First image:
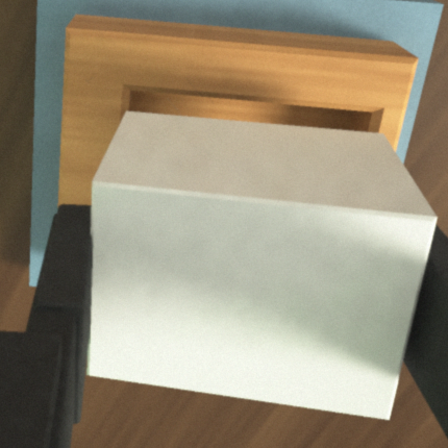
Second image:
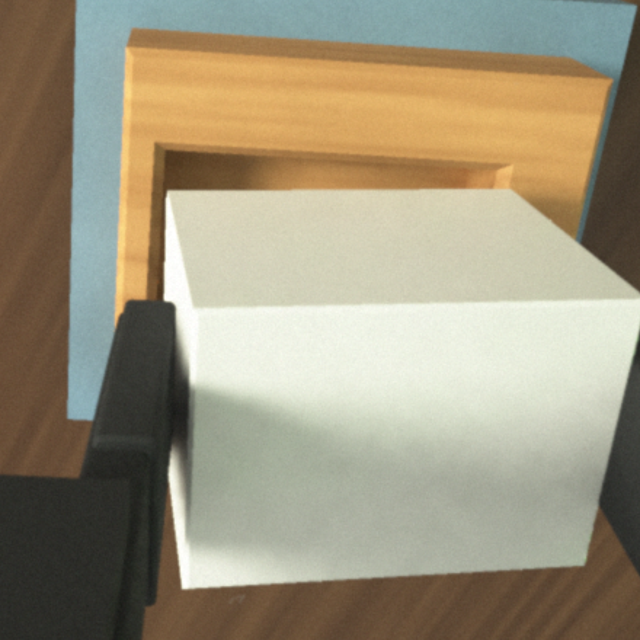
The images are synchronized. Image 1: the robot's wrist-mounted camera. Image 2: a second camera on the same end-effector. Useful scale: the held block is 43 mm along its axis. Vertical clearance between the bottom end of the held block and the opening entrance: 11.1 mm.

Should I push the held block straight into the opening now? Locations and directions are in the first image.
Not yet. Tilt the held block's tail end 5° right, pivoting on its leading end. Twist it 2° clockwise, as seen from its tail end. Then guide it straight in.
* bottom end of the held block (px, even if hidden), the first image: (241, 204)
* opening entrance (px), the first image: (238, 185)
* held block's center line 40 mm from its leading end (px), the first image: (244, 297)
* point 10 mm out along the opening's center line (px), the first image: (242, 202)
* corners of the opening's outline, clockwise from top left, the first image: (129, 92), (374, 114), (339, 271), (116, 249)
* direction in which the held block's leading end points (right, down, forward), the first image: [0.17, -0.34, 0.92]
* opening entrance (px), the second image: (319, 277)
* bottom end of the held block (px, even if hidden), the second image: (330, 304)
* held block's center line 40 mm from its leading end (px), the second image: (401, 439)
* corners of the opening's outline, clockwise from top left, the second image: (164, 153), (500, 173), (458, 389), (151, 373)
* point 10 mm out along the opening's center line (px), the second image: (327, 301)
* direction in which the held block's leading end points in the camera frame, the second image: [-0.11, -0.36, 0.93]
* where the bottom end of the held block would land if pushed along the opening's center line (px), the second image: (321, 277)
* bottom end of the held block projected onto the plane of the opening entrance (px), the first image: (236, 185)
